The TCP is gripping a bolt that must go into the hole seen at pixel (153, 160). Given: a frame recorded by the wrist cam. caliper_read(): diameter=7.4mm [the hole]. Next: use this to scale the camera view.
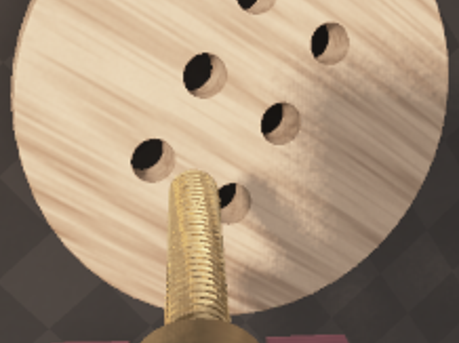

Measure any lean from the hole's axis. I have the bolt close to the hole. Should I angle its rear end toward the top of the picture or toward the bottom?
Top
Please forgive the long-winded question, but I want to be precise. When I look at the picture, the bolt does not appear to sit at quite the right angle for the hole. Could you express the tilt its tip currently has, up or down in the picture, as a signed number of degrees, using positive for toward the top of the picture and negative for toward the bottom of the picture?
+9°
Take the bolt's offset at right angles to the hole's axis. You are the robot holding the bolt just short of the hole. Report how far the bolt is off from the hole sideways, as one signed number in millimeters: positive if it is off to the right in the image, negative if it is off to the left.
-3.1 mm
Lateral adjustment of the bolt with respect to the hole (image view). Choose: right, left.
Right
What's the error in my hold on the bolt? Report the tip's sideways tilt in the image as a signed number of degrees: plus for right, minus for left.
16°
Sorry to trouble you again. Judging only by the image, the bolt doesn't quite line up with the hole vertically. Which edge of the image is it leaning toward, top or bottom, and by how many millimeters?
Top, 5.2 mm
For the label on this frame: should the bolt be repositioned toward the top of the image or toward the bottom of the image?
Bottom
